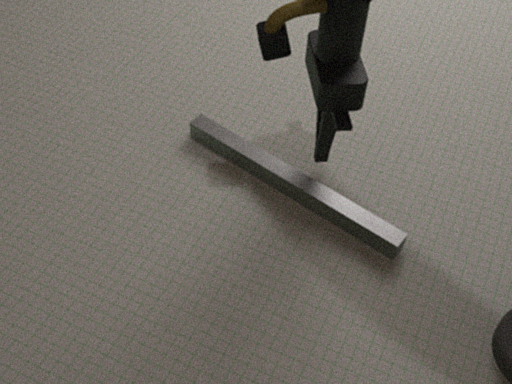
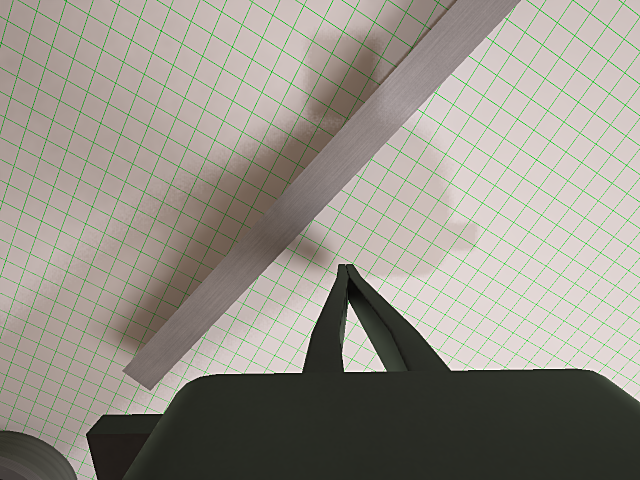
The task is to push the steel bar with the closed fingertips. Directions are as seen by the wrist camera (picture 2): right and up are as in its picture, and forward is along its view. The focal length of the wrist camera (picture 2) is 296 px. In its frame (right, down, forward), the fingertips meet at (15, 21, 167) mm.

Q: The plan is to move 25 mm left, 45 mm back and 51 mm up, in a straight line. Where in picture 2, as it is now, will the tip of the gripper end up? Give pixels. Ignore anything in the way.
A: (293, 165)

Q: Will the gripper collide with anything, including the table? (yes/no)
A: no

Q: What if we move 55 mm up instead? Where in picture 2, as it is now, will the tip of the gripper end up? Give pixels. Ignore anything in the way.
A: (345, 179)
